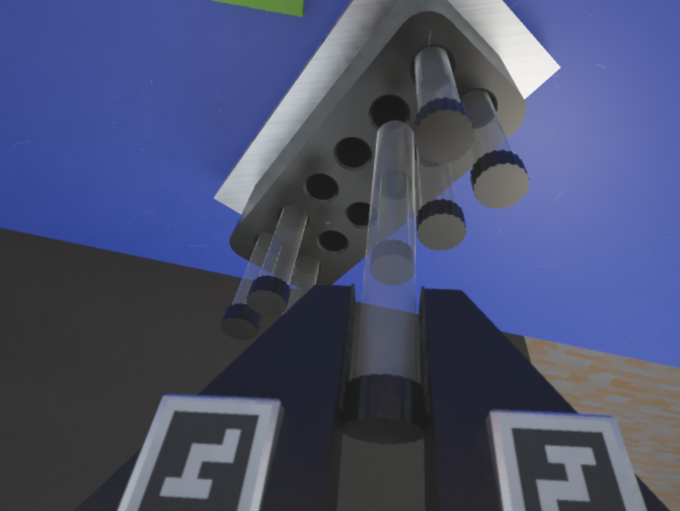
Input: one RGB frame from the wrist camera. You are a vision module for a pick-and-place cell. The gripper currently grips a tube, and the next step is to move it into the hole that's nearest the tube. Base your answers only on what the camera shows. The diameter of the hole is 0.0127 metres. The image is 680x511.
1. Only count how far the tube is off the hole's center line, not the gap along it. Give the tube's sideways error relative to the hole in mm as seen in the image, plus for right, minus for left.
+2 mm
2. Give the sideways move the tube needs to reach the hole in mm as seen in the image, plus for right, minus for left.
-2 mm
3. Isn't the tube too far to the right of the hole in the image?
Yes
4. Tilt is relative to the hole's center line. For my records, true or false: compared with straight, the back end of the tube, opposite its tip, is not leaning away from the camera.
False
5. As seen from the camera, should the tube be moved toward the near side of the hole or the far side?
far
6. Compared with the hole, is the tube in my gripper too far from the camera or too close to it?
It's too close to the camera.
